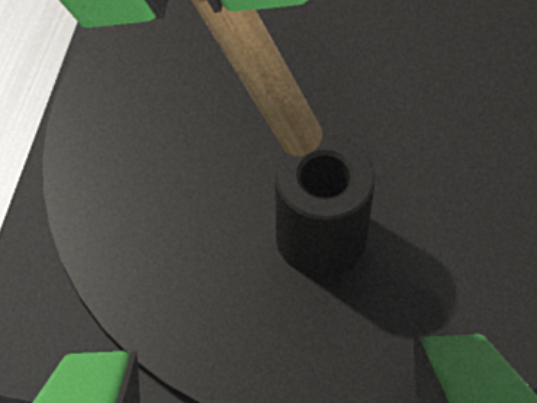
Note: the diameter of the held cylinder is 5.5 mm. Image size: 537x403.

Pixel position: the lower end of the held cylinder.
(302, 138)
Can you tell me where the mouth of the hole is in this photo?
(325, 174)
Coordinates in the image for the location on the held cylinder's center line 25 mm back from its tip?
(233, 21)
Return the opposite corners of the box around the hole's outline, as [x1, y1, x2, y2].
[300, 153, 350, 196]
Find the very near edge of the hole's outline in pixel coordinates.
(324, 196)
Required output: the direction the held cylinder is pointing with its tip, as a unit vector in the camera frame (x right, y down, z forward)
[0.31, 0.50, 0.81]
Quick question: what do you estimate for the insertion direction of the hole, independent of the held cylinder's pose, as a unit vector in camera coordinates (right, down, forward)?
[-0.02, 0.51, 0.86]
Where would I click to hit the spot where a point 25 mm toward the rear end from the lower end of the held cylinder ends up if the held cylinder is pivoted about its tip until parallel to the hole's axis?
(306, 17)
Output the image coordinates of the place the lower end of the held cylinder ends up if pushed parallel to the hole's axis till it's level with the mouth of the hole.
(301, 187)
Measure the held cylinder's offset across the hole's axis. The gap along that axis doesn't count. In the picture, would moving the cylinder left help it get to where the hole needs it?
No
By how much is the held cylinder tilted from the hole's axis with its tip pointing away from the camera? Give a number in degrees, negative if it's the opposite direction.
+0.1
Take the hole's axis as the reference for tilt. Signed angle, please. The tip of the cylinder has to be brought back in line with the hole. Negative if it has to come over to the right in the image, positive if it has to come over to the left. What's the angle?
18.9°
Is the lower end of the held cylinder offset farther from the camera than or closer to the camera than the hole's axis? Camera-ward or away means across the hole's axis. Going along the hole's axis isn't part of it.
closer
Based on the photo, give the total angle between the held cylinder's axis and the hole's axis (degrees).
18.9 degrees
